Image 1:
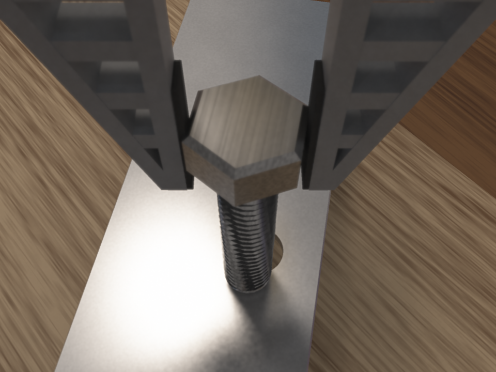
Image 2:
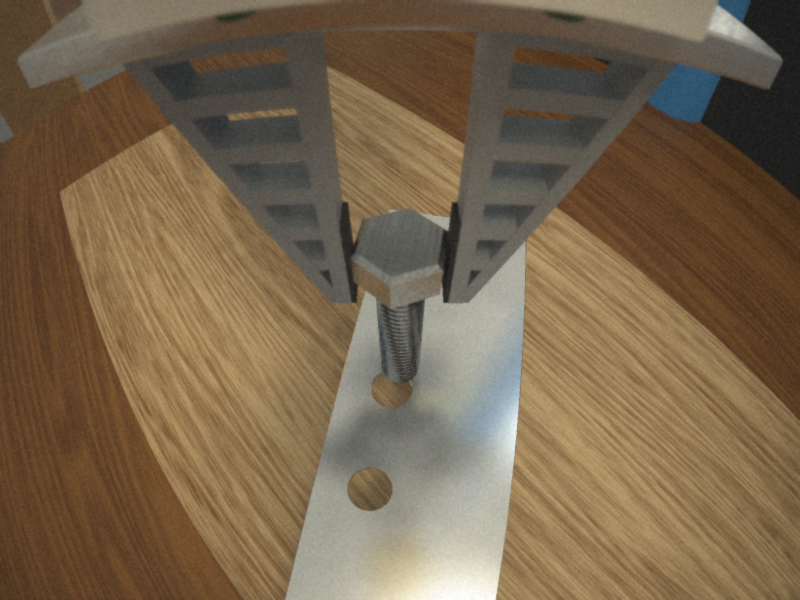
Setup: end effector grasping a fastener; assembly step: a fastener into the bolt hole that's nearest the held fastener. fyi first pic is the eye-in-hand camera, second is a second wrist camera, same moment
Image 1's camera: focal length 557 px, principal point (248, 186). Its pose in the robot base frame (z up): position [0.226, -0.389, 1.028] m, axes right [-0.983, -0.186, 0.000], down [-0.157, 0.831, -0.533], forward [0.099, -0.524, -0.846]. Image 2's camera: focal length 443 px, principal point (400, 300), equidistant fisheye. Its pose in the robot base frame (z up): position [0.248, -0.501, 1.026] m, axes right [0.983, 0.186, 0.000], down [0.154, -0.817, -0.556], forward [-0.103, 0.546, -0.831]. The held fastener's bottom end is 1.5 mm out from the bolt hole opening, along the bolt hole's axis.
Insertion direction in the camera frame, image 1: [0.00, 0.53, 0.85]

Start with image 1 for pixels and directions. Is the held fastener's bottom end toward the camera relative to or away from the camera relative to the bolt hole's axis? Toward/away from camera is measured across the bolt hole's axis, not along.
Toward
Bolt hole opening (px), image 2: (391, 388)
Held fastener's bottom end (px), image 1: (247, 271)
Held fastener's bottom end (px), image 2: (400, 367)
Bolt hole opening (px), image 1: (258, 250)
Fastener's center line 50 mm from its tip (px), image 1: (247, 154)
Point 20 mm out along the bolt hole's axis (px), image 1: (259, 211)
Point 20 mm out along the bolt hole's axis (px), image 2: (390, 360)

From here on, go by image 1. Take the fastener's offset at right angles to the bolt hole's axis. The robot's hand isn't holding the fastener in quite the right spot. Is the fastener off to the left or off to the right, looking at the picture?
It's off to the left.

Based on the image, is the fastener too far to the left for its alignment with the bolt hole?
Yes
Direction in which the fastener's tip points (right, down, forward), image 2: [0.00, 0.56, 0.83]

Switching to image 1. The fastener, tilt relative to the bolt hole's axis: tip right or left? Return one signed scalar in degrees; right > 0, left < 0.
0.0
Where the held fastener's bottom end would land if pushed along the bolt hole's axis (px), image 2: (400, 369)
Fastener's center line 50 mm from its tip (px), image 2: (400, 268)
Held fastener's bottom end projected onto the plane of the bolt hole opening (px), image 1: (247, 274)
